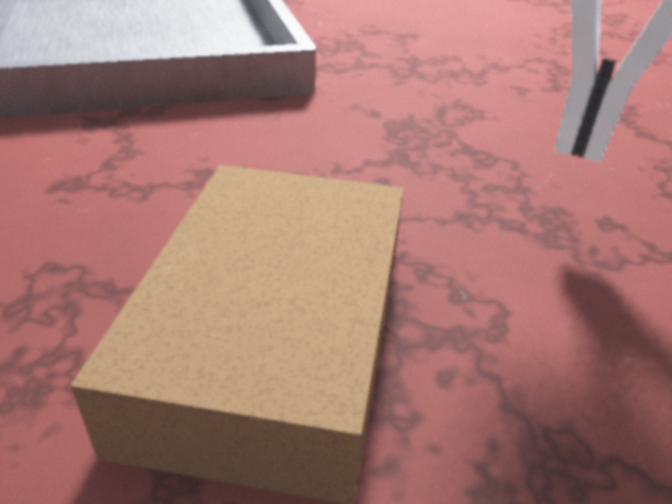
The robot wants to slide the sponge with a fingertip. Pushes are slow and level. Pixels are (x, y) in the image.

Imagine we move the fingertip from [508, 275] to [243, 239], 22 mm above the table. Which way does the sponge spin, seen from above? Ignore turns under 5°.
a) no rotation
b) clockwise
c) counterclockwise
c
